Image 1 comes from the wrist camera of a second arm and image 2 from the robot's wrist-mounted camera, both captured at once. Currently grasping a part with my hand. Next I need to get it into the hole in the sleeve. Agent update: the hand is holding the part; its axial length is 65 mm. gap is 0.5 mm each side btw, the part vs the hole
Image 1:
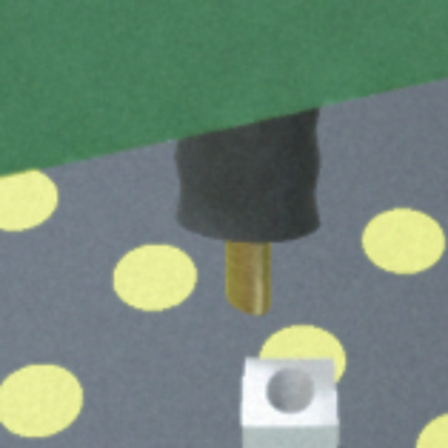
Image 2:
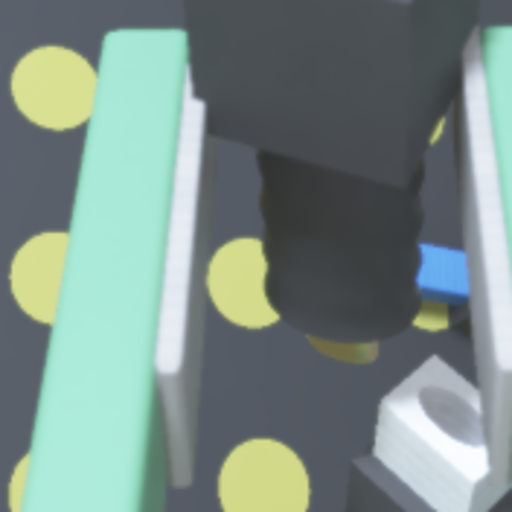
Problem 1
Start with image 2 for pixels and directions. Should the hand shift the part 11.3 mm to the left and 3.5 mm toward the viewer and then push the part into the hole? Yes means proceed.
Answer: No. That move goes the wrong way. Tilt the part's back end 4.9° to the right and 4.0° toward the viewer, pivoting on its tip. Twist it 22.3° clockwise, as seen from its back end. Shift the part 11.3 mm to the right and 3.5 mm toward the viewer. Then push it straight in.
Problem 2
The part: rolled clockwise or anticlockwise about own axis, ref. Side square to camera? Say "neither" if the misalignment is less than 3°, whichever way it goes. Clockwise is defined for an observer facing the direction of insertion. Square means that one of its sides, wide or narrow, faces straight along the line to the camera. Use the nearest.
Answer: clockwise
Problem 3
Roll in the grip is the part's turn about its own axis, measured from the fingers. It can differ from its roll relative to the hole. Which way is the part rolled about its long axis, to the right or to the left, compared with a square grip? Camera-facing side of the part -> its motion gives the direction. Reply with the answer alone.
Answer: left
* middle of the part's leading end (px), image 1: (247, 303)
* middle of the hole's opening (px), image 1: (289, 390)
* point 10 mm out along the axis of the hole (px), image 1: (290, 281)
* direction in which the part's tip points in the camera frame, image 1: [-0.01, 0.91, 0.41]
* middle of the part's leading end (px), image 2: (342, 347)
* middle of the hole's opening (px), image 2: (453, 416)
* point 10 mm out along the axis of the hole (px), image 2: (465, 351)
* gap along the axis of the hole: 2.8 mm
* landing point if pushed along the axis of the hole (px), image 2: (341, 365)
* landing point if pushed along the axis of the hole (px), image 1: (248, 331)
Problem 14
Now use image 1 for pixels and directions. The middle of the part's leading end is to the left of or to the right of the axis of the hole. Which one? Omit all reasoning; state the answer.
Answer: left
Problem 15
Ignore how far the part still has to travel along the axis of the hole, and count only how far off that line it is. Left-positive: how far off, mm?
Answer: 3.6 mm
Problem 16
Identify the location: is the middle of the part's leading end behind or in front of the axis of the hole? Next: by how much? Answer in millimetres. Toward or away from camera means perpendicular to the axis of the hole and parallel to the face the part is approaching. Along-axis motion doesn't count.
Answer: behind, 11.2 mm
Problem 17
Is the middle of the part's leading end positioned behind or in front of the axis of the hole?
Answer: behind
